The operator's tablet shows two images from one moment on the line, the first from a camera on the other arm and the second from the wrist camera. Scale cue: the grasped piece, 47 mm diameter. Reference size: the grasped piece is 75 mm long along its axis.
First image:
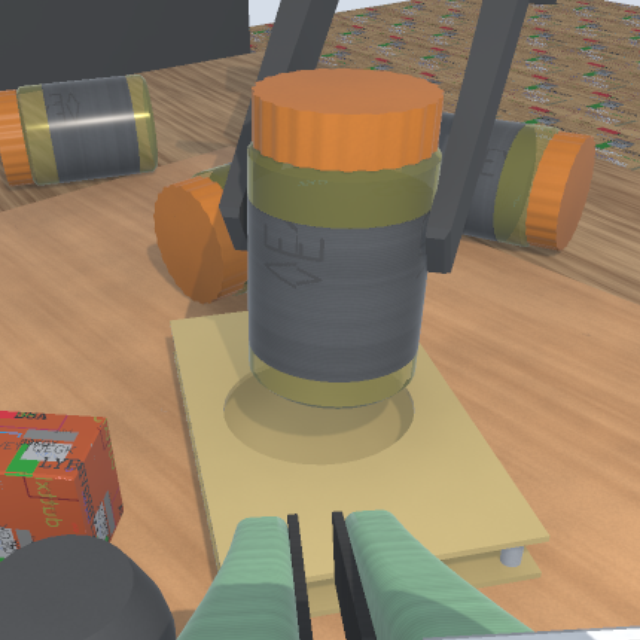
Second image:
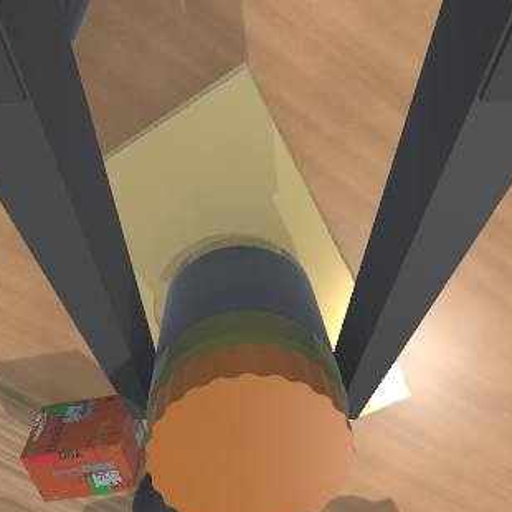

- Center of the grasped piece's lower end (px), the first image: (331, 367)
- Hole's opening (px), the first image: (318, 405)
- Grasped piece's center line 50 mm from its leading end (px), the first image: (341, 194)
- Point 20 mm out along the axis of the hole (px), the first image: (318, 344)
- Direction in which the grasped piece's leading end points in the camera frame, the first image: [0.00, 0.82, 0.58]
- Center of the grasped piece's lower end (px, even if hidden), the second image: (239, 306)
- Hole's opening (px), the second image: (234, 310)
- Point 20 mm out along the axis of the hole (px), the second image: (233, 341)
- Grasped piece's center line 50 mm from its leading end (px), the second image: (246, 395)
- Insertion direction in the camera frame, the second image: [0.00, -0.60, 0.80]
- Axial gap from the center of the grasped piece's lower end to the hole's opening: 9 mm
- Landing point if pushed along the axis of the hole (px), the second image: (239, 293)
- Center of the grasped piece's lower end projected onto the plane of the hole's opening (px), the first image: (331, 393)
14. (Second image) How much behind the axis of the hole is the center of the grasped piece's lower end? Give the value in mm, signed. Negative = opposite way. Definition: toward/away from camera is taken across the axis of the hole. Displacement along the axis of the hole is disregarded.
-7
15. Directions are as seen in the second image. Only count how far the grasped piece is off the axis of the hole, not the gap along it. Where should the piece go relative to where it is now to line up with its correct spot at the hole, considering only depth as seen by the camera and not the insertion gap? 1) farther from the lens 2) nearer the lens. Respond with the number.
1
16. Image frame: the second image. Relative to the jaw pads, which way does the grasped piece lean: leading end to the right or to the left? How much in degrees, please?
Left, 2 degrees
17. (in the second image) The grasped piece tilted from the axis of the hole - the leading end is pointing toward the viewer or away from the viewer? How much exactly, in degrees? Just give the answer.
Away, 2 degrees
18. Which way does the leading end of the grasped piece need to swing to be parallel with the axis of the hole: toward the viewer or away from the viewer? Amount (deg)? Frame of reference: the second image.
Toward, 2 degrees
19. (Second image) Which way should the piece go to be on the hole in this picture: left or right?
left
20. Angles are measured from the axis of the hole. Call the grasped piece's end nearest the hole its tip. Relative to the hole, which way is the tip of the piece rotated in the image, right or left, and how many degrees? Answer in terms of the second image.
Left, 2 degrees
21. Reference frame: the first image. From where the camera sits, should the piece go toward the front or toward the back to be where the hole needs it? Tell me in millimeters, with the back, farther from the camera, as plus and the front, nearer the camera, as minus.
-6 mm
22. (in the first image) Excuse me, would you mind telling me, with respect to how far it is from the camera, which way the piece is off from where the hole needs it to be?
Too far from the camera
